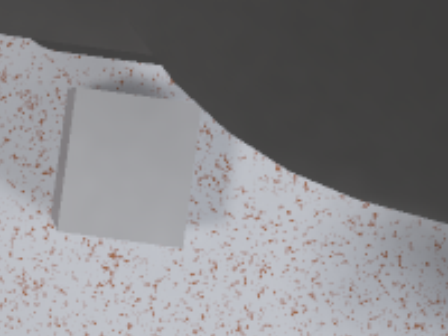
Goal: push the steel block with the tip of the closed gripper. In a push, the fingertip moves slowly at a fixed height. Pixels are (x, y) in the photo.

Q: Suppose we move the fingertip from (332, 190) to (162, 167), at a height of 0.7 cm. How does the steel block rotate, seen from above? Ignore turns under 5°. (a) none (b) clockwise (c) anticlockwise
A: a
